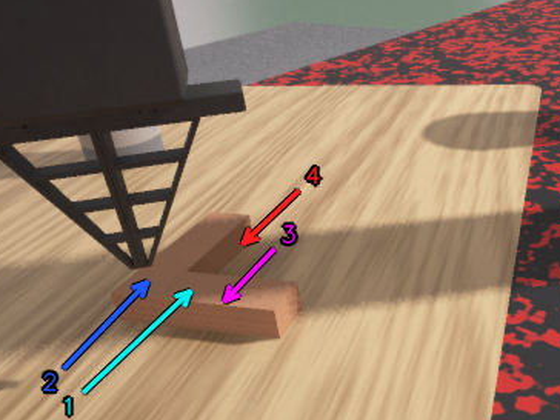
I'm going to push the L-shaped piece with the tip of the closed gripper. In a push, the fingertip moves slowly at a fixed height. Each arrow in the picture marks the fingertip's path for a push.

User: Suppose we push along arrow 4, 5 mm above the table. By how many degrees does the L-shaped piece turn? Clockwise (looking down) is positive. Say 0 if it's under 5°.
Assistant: 0
